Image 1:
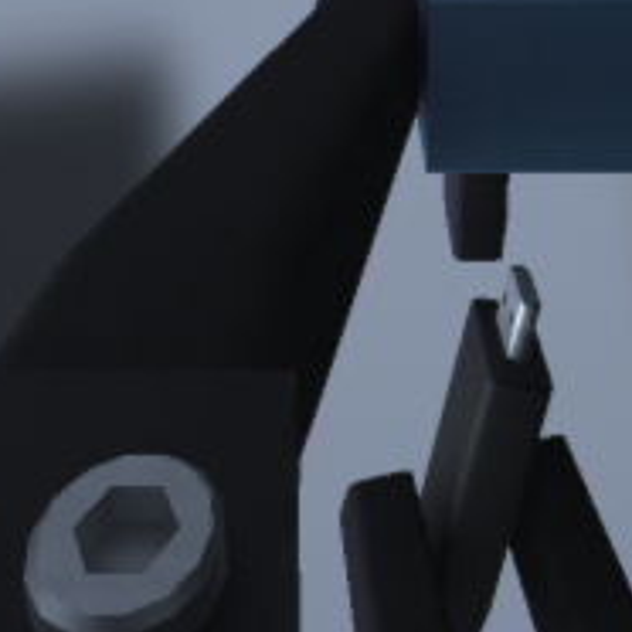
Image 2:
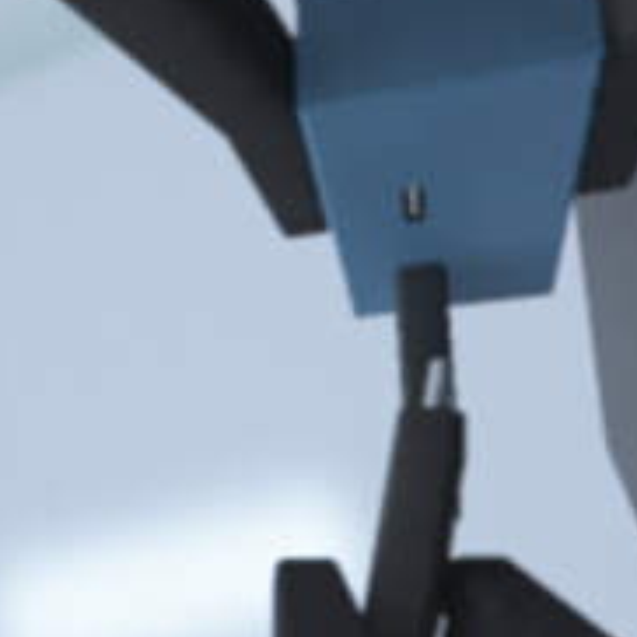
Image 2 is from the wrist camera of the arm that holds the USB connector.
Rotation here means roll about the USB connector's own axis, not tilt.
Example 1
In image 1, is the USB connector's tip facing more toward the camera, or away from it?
toward
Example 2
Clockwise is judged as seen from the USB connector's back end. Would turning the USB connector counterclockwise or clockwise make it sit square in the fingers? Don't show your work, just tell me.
clockwise
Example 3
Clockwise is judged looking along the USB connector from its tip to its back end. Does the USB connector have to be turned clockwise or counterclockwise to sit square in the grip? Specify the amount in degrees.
counterclockwise, 15.1°
